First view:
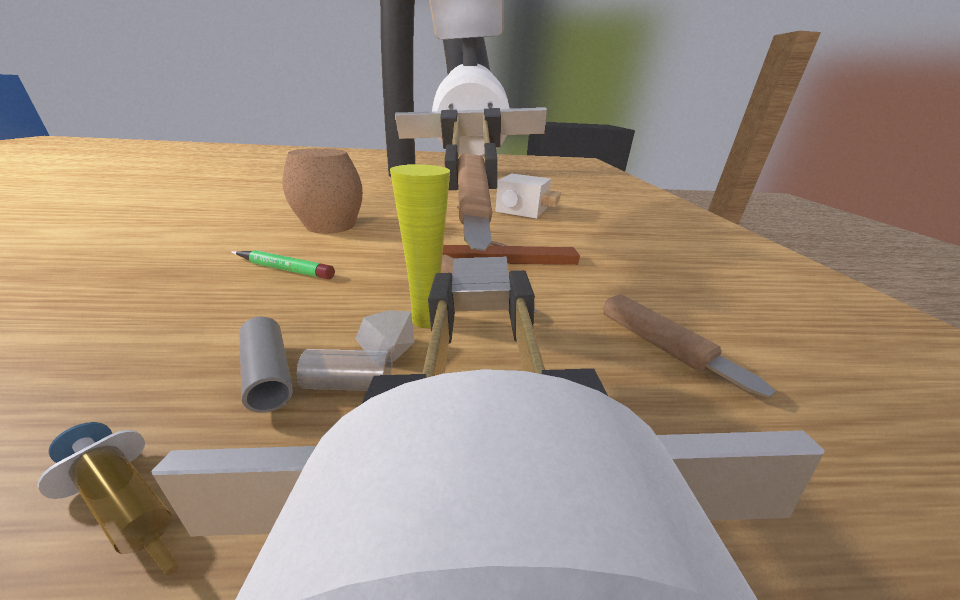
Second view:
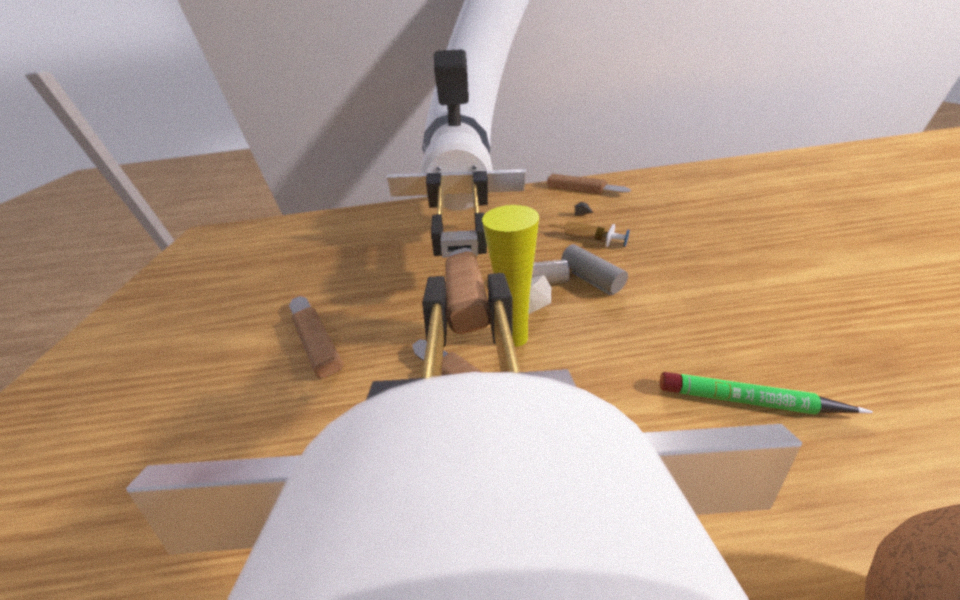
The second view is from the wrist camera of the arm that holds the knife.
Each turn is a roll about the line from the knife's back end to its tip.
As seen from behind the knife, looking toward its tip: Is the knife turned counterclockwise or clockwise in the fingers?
Counterclockwise
